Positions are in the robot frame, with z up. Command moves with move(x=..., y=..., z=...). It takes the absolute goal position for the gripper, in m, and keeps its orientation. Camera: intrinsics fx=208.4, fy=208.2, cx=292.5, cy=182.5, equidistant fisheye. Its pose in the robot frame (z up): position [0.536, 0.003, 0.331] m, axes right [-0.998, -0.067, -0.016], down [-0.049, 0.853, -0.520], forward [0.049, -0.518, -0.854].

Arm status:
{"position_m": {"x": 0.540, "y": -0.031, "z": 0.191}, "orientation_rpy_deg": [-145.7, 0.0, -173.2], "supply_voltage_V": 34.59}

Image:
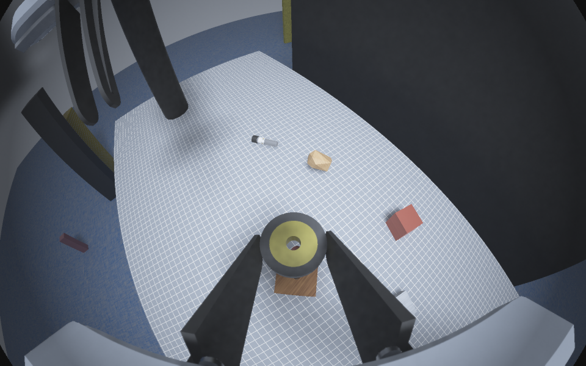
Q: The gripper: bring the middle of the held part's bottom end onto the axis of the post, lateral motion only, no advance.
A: move(x=0.537, y=-0.028, z=0.191)
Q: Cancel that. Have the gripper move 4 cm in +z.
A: move(x=0.540, y=-0.031, z=0.231)
